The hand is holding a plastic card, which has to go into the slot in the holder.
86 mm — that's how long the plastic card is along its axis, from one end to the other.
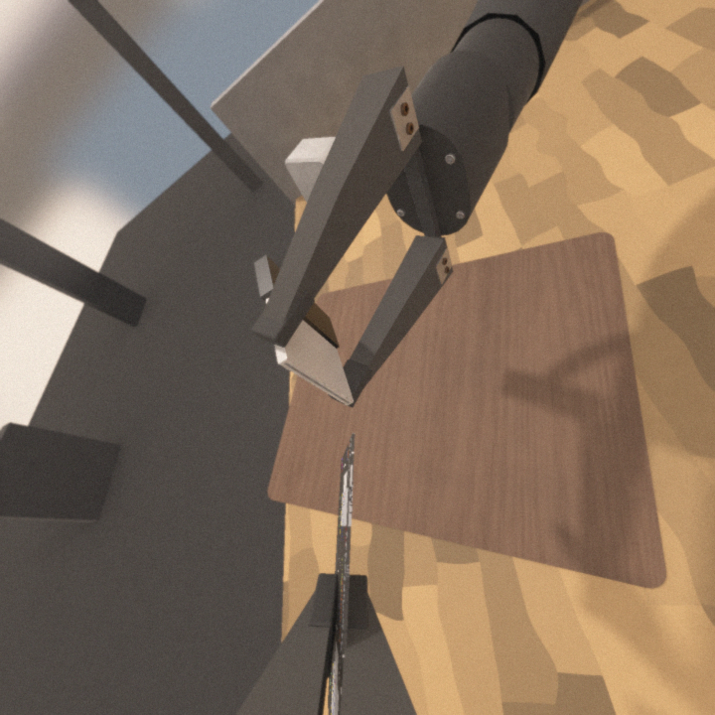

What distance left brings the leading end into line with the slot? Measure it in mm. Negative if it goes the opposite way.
+3.1
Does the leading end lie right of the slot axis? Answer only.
yes
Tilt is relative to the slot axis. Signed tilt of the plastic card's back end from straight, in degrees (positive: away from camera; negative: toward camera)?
+7°
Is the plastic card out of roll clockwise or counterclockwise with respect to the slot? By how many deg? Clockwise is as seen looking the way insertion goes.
32° clockwise
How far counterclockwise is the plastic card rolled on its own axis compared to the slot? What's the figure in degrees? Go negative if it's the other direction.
-32
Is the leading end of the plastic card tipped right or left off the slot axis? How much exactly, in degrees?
19° right
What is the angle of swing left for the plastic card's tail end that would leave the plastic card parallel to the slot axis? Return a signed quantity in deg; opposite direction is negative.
-19
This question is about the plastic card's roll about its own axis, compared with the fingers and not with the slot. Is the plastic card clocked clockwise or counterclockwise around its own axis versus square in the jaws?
clockwise
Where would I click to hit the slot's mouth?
(321, 386)
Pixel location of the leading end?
(346, 449)
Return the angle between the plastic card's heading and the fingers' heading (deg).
65
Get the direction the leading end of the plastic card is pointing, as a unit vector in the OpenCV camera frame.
[0.04, -0.89, 0.45]
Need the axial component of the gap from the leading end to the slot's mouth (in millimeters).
30.3
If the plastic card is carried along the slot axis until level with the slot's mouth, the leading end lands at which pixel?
(329, 386)
